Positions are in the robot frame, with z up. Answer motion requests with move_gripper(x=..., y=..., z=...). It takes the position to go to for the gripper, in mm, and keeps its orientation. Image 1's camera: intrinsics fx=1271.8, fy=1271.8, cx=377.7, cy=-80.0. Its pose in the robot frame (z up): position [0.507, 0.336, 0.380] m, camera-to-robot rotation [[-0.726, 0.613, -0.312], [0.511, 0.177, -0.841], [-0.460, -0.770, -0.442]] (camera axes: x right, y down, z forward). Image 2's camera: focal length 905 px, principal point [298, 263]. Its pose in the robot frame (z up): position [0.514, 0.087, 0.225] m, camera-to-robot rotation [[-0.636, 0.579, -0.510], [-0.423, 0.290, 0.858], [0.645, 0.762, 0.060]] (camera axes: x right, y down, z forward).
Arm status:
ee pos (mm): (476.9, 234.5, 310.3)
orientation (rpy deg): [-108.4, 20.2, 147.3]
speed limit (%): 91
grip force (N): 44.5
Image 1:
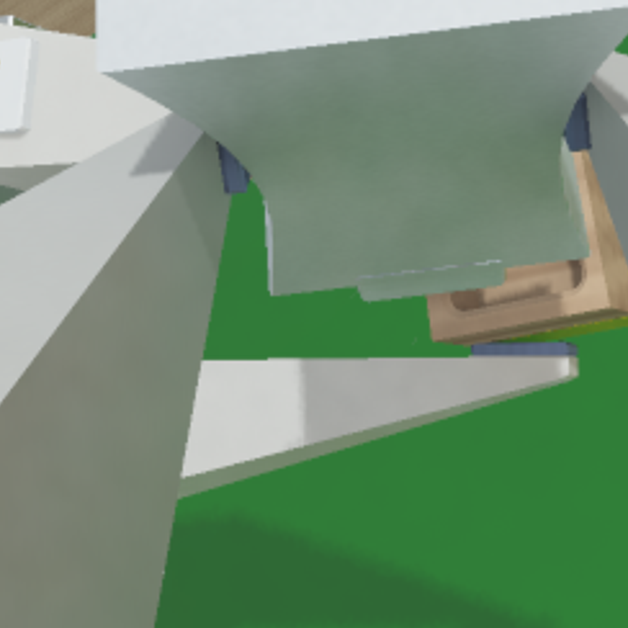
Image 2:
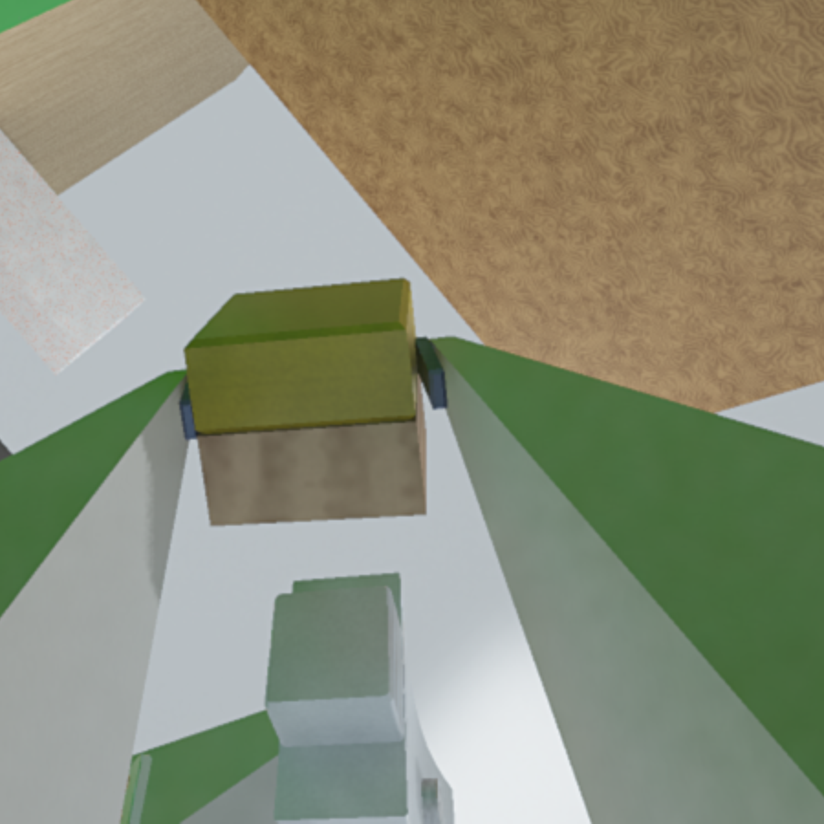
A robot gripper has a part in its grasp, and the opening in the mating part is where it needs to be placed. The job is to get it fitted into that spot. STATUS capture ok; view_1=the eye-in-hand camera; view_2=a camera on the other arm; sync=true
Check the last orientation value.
[-108.4, 20.2, 147.3]
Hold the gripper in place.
move_gripper(x=476.9, y=234.5, z=310.3)
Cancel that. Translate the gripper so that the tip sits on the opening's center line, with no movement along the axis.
move_gripper(x=475.0, y=233.1, z=311.8)
